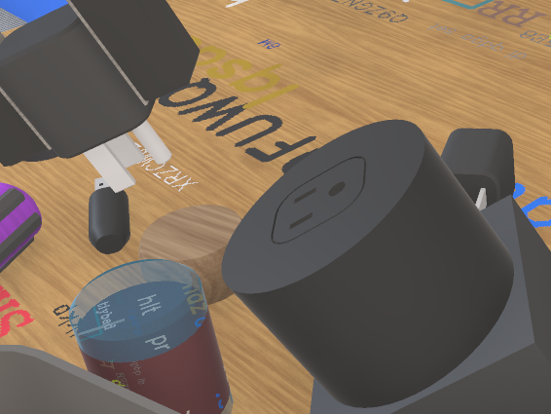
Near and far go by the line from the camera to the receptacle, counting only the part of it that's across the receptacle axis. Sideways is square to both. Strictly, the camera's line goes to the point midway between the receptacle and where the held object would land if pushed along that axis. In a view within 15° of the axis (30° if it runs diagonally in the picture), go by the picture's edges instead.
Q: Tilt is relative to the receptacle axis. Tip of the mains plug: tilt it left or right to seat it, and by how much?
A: Right by 5°
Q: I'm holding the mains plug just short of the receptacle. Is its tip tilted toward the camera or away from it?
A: Away from the camera.
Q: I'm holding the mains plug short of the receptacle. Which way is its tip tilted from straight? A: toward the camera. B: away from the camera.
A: B
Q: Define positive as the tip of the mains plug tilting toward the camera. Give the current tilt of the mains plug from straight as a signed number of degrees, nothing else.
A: -5
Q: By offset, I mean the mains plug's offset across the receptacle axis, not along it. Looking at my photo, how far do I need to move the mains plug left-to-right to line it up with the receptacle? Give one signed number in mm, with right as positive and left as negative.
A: +29.1 mm
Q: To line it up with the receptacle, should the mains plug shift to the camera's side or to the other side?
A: the camera's side
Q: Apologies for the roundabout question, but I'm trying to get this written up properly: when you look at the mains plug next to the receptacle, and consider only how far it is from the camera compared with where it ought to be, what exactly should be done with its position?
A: Move it closer to the camera
